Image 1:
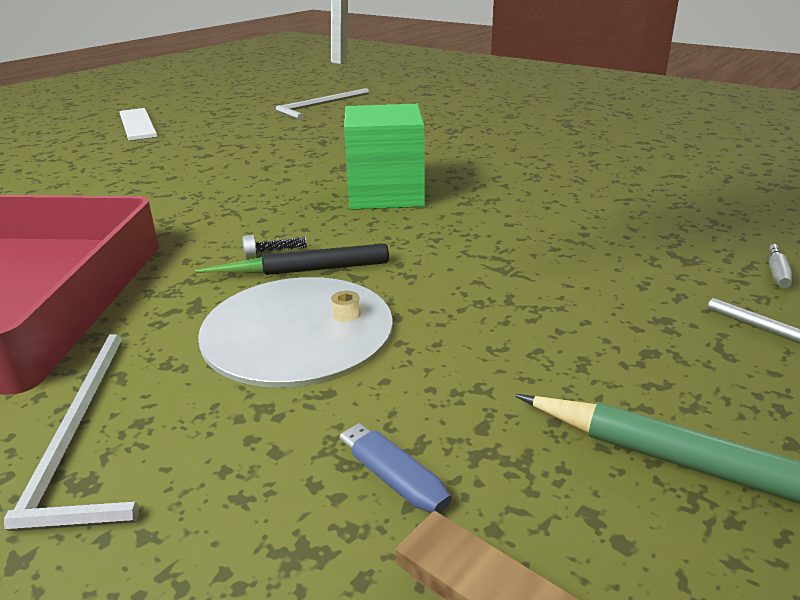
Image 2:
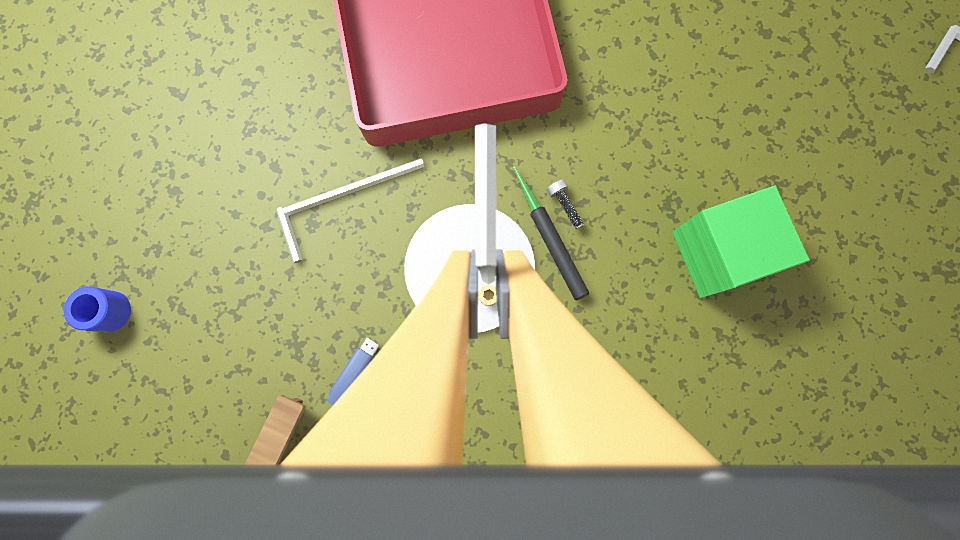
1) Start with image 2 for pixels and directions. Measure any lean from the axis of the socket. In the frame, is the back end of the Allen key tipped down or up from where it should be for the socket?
down
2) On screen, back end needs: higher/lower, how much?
Higher, 5°
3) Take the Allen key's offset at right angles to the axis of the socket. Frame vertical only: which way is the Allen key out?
Toward the bottom
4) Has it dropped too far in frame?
Yes
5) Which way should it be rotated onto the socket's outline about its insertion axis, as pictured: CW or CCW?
CW
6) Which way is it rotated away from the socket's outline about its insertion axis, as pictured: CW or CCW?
CCW
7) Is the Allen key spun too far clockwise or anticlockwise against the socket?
anticlockwise
